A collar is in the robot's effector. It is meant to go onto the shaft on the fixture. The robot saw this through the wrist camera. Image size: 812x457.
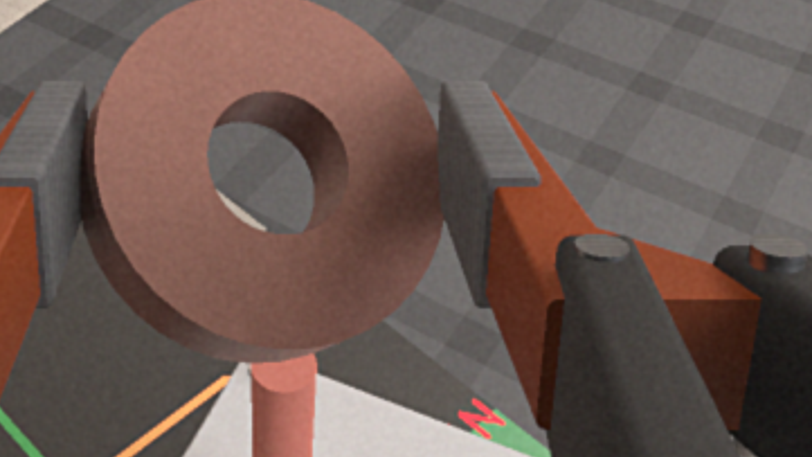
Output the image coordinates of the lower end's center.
(249, 188)
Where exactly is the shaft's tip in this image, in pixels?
(283, 364)
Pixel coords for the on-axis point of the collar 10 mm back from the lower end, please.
(274, 165)
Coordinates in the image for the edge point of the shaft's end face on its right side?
(316, 365)
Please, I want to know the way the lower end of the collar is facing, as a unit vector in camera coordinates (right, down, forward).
[-0.33, 0.32, 0.89]
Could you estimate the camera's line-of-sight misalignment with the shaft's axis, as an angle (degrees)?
37 degrees
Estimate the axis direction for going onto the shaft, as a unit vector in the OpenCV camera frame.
[0.00, 0.74, 0.67]
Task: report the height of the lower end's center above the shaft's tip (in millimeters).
42 mm
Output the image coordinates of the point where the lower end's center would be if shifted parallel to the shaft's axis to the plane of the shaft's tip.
(251, 379)
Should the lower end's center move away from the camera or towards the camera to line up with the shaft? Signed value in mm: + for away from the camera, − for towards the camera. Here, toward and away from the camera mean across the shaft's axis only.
3
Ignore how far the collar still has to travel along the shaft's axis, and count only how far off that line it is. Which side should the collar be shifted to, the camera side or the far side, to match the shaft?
The far side, 3 mm.
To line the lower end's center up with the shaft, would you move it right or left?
right
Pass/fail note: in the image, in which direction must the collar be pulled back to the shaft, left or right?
Right
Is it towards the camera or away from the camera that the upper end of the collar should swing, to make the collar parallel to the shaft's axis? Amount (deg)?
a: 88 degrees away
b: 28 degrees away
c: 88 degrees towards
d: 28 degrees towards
b
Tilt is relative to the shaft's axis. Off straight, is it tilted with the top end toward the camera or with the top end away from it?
Top toward
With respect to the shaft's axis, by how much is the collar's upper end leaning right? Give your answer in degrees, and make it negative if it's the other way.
19
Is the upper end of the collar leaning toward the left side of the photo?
No
